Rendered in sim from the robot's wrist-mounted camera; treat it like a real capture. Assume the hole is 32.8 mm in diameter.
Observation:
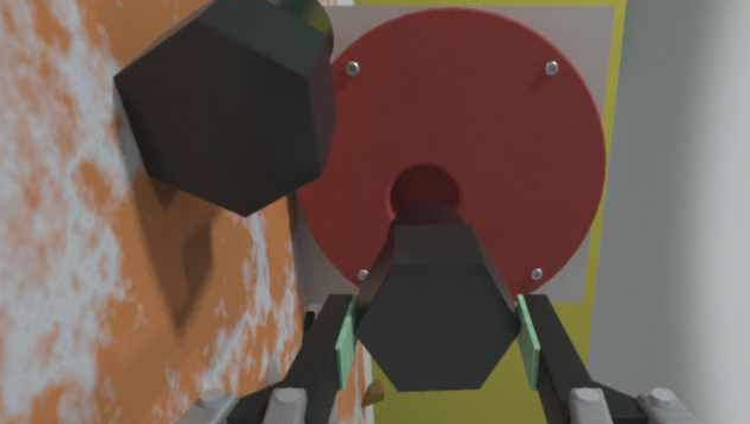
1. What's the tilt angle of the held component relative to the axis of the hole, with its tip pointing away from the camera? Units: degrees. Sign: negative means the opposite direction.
-2

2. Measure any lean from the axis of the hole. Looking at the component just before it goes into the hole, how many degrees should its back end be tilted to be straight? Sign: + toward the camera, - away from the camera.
+2°

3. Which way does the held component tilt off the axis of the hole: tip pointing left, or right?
Left

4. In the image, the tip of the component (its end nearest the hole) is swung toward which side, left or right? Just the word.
left

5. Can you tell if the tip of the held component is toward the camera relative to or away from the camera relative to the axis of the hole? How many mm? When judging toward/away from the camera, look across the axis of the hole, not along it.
Away, 2.0 mm

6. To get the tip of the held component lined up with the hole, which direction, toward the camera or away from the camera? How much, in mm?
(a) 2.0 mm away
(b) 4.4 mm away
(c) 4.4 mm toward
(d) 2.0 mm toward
d
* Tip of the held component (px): (427, 241)
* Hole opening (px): (424, 201)
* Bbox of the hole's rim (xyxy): [389, 166, 459, 234]
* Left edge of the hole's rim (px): (389, 200)
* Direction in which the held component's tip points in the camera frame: [-0.06, -0.41, 0.91]
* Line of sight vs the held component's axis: 21°
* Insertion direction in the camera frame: [-0.01, -0.39, 0.92]
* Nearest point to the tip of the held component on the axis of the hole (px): (423, 236)
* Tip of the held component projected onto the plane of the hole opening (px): (428, 205)
